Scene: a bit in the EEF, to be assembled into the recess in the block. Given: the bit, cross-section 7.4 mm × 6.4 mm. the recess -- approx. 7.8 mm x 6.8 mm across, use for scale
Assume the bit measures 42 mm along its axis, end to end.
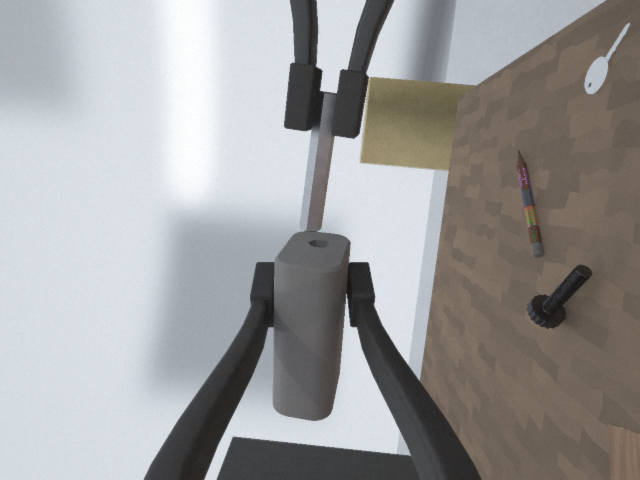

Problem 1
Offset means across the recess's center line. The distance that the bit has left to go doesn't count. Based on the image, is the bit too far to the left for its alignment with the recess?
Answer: Yes

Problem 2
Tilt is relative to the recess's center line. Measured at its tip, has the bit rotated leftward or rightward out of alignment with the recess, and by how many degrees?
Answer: Leftward, 5°

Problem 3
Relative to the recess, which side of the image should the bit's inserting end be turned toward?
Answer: Right
